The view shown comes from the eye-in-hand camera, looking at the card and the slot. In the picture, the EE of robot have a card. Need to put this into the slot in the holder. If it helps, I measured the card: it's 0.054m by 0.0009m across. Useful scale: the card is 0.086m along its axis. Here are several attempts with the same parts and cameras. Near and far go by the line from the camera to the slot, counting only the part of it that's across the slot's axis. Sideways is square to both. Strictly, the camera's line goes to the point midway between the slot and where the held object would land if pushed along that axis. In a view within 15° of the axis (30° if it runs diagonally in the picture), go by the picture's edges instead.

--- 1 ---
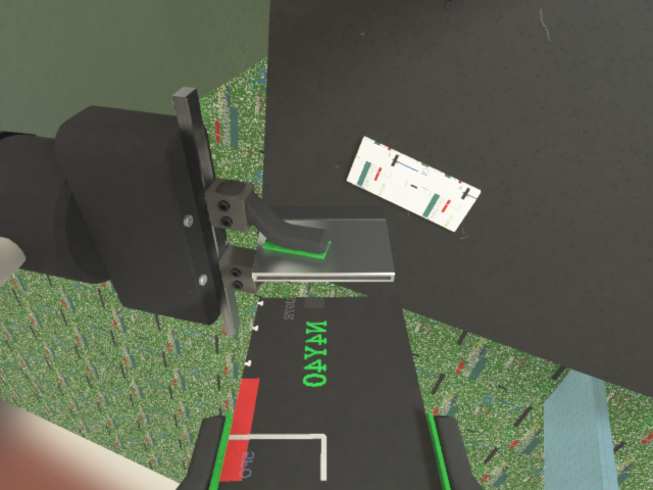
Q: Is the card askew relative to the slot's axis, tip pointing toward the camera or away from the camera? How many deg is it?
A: 10 degrees away
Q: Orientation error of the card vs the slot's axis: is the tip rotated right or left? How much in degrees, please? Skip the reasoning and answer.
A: 0 degrees
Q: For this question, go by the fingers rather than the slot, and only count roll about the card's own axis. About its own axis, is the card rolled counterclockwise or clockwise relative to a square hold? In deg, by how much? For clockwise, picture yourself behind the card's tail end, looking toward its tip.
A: 1 degree counterclockwise
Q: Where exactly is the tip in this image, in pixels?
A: [329, 297]

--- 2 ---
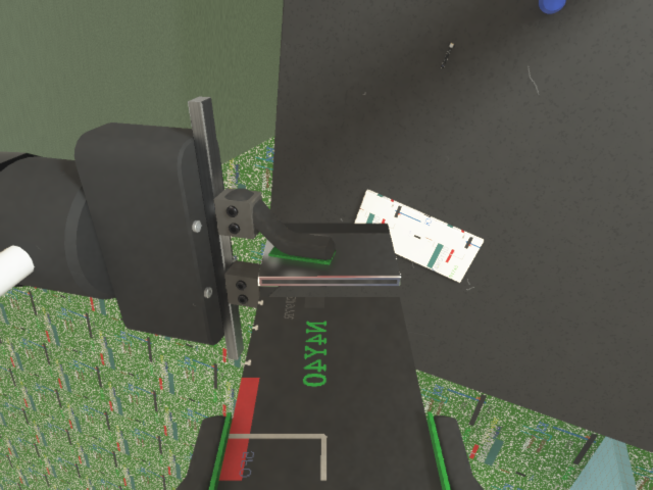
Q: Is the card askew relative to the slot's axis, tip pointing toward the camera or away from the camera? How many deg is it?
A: 0 degrees
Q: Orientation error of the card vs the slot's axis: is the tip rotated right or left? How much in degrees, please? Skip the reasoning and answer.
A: 0 degrees
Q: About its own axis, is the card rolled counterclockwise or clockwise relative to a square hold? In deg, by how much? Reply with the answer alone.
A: 0 degrees
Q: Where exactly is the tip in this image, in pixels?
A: [329, 297]

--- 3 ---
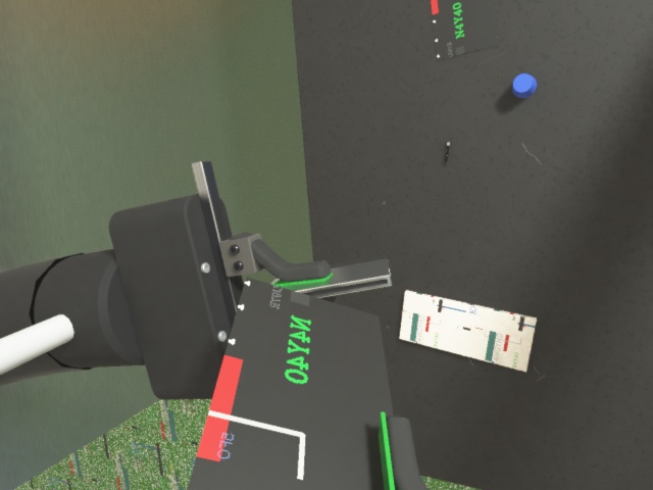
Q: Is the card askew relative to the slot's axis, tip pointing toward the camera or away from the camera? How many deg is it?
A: 17 degrees toward
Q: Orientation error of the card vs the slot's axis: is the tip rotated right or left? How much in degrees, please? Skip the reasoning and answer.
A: 14 degrees left
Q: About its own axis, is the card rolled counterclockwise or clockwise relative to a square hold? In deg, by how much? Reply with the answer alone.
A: 20 degrees clockwise
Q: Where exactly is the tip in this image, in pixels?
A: [314, 297]

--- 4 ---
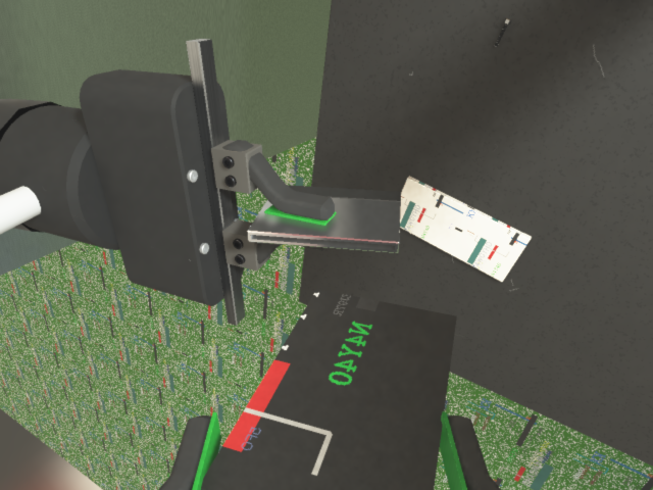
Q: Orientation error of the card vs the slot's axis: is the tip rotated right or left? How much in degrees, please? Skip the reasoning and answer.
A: 9 degrees right
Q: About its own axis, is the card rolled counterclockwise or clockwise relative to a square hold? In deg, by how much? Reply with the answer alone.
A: 0 degrees
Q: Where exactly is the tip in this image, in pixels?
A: [384, 302]
